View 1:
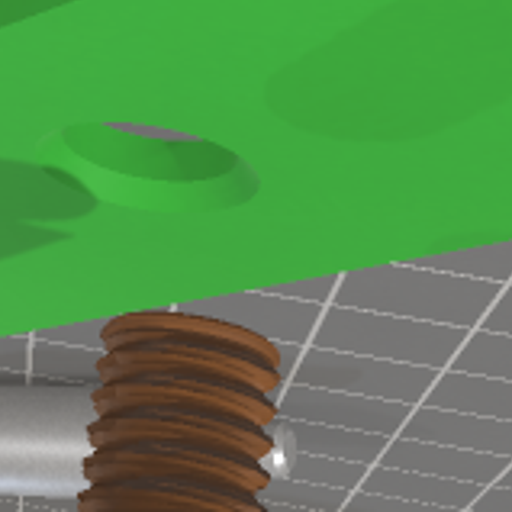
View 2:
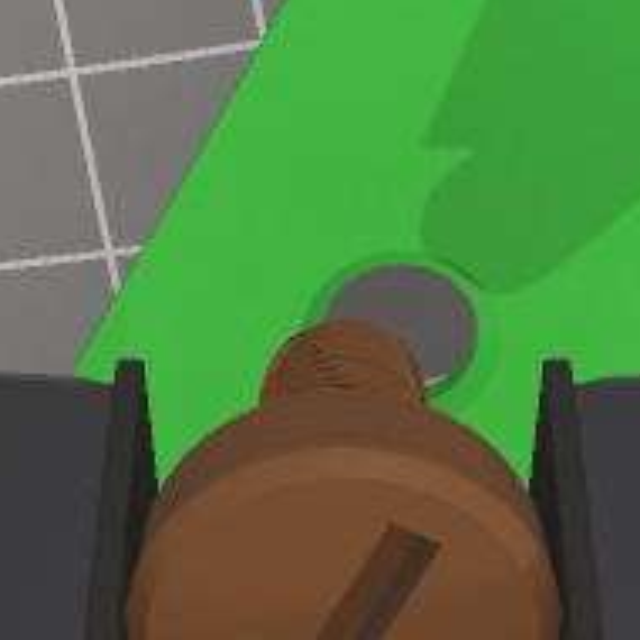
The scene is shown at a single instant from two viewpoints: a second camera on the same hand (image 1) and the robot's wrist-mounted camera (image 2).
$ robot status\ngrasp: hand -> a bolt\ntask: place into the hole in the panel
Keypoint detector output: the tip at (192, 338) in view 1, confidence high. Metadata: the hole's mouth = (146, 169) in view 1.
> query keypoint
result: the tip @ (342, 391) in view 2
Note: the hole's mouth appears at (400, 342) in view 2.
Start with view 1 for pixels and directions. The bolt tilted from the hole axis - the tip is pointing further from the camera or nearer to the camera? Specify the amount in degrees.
1 deg nearer

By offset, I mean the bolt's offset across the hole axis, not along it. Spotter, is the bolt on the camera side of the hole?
No

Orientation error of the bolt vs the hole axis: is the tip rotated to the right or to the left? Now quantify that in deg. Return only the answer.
0 deg

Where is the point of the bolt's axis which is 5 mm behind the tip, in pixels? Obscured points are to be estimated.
(179, 440)

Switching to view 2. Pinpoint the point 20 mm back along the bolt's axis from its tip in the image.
(343, 521)

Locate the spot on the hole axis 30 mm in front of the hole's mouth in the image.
(418, 537)

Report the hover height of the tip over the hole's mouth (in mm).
8.4

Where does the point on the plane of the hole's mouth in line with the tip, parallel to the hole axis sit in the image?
(342, 345)

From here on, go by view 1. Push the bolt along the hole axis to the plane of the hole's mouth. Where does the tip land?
(210, 183)
